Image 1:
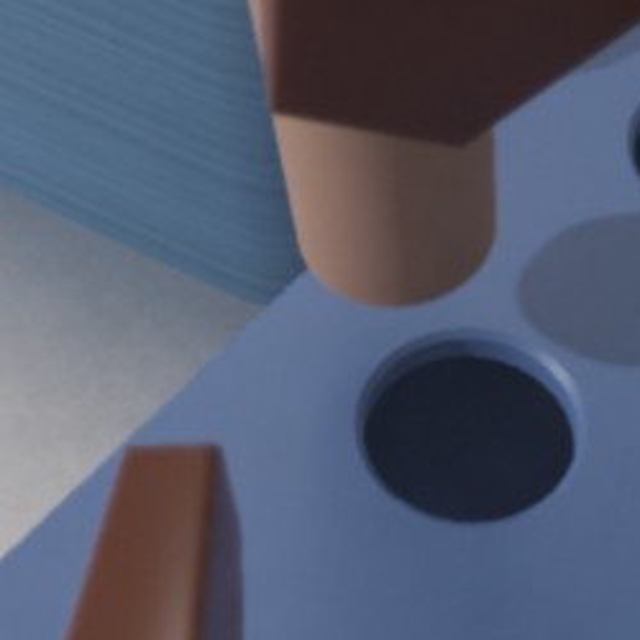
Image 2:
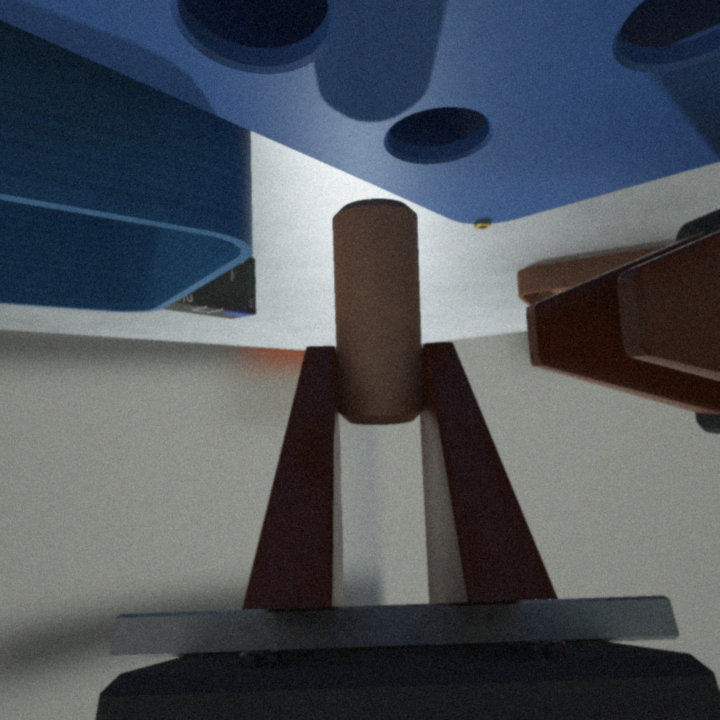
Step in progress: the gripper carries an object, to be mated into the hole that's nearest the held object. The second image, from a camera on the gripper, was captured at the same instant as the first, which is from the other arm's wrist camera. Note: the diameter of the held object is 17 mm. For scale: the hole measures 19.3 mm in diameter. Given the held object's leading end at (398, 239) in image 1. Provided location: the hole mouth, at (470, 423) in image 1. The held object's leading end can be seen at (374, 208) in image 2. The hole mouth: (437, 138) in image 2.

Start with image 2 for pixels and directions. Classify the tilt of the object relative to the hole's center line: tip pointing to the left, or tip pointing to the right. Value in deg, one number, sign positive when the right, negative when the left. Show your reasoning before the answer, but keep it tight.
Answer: Tip at (374, 208)
30 mm back along its center line: (379, 359)
If it were straight, that would be at (379, 359)
The difference has a component of 1.4 px to the left
At about 5.09 px/mm, that's 1.4 / 5.09 = 0.3 mm
Its rear end leans asin(0.3 / 30) = 1° that way, so its tip points to the right
=> 1
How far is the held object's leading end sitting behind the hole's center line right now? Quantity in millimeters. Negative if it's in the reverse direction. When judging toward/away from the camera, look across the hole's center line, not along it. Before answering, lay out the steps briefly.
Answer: Image 2: tip at (374, 208), hole at (437, 138)
Image 1: tip at (398, 239), hole at (470, 423)
Let g be the gap along the axis, d the offset away from image 2's camera, and s the offset to the right in image 2
s ≈ -12.8 mm
In image 2 it looks 11.3 mm out along the axis: 0.88 g + 0.47 d + 0.03 s = 11.3
In image 1 it looks -7.6 mm across the axis (right is positive): -0.94 d + 0.34 s = -7.6
Solving: g = 11.4 mm, d = 3.5 mm
=> 3.5
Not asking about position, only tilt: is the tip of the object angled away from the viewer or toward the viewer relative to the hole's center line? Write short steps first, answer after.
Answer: Tip at (374, 208)
30 mm back along its center line: (379, 359)
If it were straight, that would be at (379, 359)
The difference has a component of 1.3 px away from the viewer
At about 0.52 px/mm, that's 1.3 / 0.52 = 2.5 mm
Its rear end leans asin(2.5 / 30) = 5° that way, so its tip points toward the viewer
=> Toward
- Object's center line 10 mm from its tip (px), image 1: (390, 164)
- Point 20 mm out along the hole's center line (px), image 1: (483, 290)
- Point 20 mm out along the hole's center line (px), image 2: (442, 241)
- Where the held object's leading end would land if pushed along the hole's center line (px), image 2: (372, 153)
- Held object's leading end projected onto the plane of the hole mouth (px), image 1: (397, 316)
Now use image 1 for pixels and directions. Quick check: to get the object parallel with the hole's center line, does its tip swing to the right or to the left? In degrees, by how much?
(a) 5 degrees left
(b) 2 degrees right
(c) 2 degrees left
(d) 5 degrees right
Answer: a
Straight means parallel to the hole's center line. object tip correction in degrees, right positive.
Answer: -5
